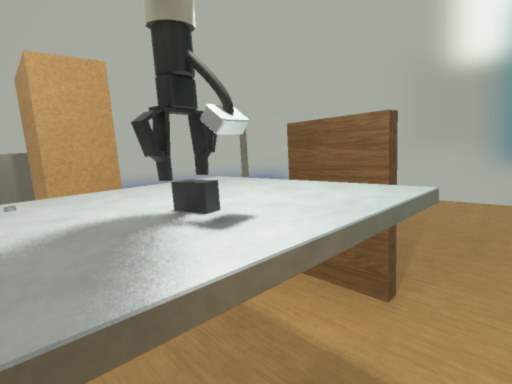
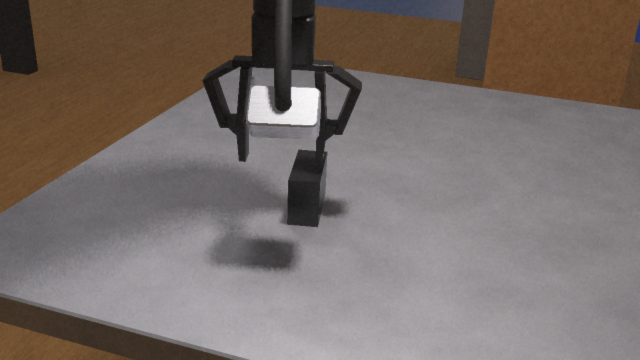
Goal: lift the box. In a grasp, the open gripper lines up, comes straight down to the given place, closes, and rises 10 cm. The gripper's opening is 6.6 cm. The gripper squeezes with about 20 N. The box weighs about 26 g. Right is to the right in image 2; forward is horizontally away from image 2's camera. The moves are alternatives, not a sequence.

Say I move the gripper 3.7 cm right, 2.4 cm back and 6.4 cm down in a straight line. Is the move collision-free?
No.

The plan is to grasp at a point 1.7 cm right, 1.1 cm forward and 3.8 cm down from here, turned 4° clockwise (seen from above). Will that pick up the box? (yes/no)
yes

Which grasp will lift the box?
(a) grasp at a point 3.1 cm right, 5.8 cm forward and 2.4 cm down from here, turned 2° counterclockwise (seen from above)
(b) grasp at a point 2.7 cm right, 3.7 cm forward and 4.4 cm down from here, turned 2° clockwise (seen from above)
(b)

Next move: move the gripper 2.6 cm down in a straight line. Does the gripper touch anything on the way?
Yes.

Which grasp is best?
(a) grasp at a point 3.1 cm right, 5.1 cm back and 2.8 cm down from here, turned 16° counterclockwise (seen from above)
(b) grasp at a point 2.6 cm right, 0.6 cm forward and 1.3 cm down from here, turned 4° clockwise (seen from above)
(b)

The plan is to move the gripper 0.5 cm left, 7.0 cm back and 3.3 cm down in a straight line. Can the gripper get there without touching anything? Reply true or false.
false

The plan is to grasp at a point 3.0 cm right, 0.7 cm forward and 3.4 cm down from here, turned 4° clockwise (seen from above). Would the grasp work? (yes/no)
yes

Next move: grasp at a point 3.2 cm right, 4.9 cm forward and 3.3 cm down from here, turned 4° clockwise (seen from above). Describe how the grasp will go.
It's held firmly, and lifts cleanly.

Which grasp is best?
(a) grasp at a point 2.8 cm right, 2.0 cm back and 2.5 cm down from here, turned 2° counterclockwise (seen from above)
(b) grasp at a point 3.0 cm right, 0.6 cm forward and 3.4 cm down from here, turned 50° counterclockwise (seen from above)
(a)
